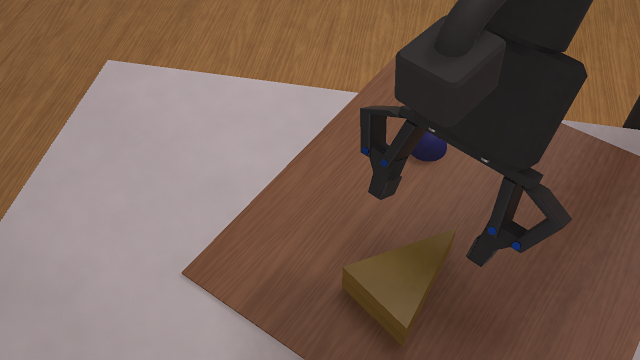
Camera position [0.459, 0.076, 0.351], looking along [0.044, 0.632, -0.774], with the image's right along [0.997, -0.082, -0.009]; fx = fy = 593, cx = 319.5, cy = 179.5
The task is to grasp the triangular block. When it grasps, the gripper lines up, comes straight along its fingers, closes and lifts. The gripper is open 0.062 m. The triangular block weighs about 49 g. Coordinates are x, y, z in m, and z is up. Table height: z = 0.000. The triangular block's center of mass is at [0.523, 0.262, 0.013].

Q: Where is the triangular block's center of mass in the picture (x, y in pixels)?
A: [401, 282]
